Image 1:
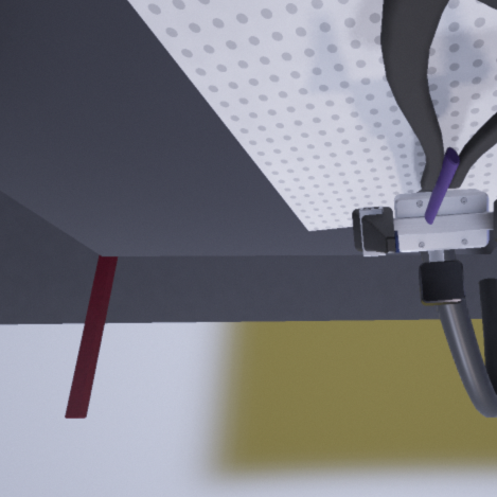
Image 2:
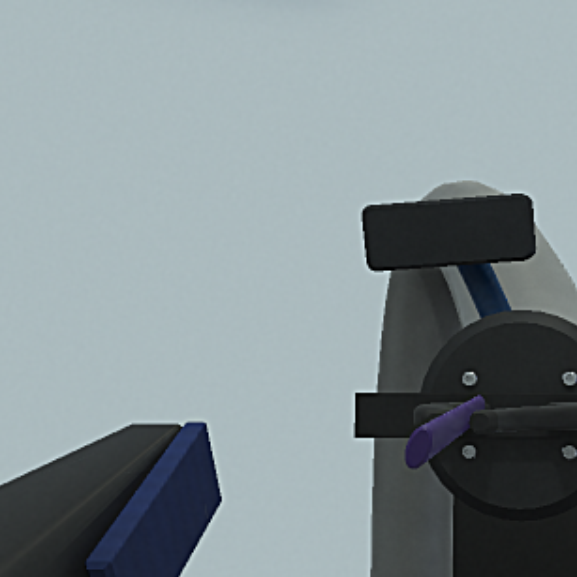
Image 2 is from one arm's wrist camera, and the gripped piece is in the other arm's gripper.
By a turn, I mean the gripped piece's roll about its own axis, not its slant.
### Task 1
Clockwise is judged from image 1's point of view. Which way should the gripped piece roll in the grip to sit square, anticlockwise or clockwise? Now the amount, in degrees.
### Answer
Clockwise, 21°
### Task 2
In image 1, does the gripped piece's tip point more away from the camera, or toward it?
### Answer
Away
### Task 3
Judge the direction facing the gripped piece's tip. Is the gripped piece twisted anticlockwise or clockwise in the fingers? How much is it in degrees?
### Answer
Clockwise, 21°
